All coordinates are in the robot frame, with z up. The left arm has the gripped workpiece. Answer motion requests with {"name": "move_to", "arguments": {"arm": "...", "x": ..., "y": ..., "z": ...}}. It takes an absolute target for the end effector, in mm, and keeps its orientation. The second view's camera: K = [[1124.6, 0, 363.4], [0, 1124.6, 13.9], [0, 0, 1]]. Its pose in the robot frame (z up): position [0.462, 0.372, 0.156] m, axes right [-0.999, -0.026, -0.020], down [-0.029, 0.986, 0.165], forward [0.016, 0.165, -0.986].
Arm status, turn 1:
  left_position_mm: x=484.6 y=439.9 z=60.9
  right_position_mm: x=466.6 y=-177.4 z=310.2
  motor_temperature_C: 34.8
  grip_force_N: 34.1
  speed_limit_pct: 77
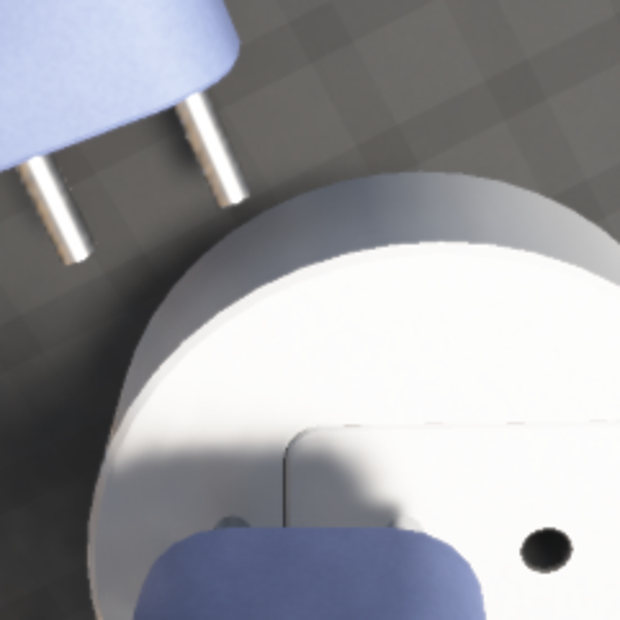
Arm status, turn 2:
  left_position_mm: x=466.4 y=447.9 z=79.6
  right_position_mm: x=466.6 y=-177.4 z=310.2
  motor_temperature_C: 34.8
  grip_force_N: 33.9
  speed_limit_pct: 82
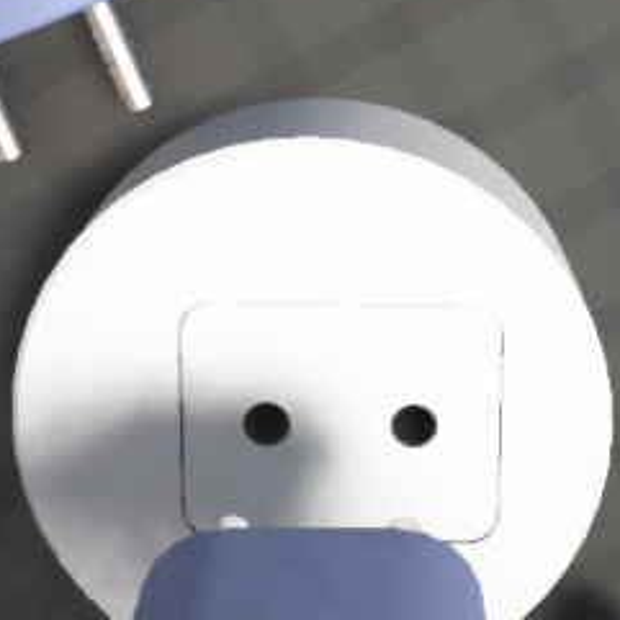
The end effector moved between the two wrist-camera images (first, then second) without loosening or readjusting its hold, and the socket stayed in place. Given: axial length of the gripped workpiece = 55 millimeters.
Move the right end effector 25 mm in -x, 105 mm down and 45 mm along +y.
{"name": "move_to", "arguments": {"arm": "right", "x": 441.6, "y": -132.4, "z": 205.2}}

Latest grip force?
33.9 N
